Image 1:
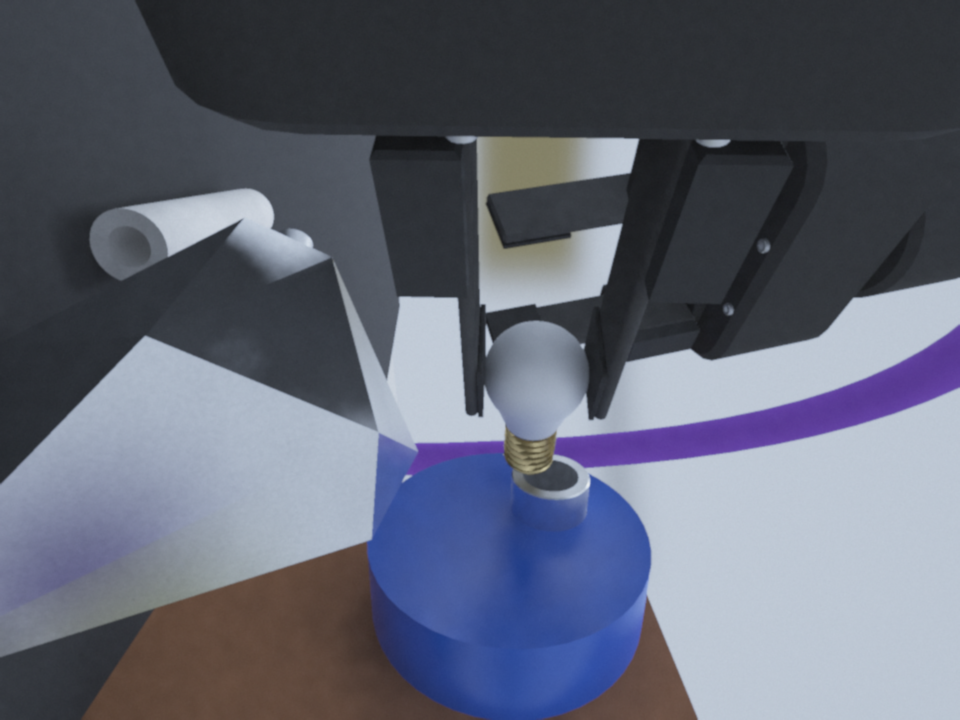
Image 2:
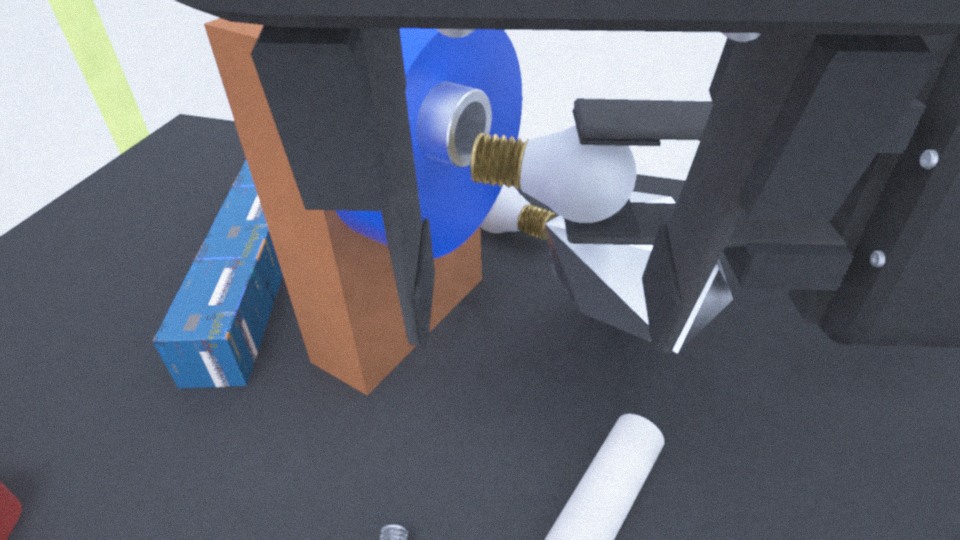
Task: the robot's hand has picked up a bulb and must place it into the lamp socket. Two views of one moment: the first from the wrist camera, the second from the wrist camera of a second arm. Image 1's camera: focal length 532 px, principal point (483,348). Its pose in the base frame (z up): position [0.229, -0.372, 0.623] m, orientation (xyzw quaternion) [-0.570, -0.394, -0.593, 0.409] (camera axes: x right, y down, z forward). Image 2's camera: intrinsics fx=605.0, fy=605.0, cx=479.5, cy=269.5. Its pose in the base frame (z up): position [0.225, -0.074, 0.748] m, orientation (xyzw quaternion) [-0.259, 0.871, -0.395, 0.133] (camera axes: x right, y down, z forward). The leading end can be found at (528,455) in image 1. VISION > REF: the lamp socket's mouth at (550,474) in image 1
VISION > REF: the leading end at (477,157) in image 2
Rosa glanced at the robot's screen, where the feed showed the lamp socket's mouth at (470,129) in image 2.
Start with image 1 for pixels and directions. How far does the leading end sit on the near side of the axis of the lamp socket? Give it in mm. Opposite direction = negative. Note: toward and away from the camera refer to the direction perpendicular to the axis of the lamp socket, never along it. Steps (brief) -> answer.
Image 1: leading end at (528,455), lamp socket at (550,474)
Image 2: leading end at (477,157), lamp socket at (470,129)
Let g be the gap along the axis, d the offset away from image 1's camera, and s the offset to the right in image 1
s ≈ -7.7 mm
In image 1 it looks 5.4 mm out along the axis: 0.83 g + 0.55 d + 0.01 s = 5.4
In image 2 it looks 4.5 mm out along the axis: 0.86 g - 0.47 d - 0.2 s = 4.5
Solving: g = 4.9 mm, d = 2.6 mm
=> -2.6
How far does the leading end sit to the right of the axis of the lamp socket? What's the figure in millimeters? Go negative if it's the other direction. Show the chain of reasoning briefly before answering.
Leading end at (528,455), lamp socket at (550,474)
Gap along the axis ≈ 4.8 mm
Pushed straight in, it lands at (527,468)
Its miss has a component of 23.1 px left
Scale that way ≈ 3.0 px/mm
Offset = 23.1 / 3.0 = 7.7 mm
=> -7.7
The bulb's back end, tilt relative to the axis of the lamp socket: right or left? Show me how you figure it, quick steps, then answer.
Leading end at (528,455)
50 mm back along its center line: (539,335)
If it were straight, that would be at (535,313)
The difference has a component of 5.7 px right
At about 3.46 px/mm, that's 5.7 / 3.46 = 1.6 mm
Its back end leans asin(1.6 / 50) = 2° that way, so its leading end points left
=> right
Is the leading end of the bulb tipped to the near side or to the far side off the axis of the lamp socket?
far side
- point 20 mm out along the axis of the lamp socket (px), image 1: (554,421)
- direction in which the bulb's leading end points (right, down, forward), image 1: [-0.01, 0.79, 0.61]
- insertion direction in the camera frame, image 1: [-0.01, 0.93, 0.35]
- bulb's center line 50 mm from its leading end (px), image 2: (630,180)
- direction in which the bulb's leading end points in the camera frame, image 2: [-0.96, -0.18, 0.23]
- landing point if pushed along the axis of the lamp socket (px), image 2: (465,153)
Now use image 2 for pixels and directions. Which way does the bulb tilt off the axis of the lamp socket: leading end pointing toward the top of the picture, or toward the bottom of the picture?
down
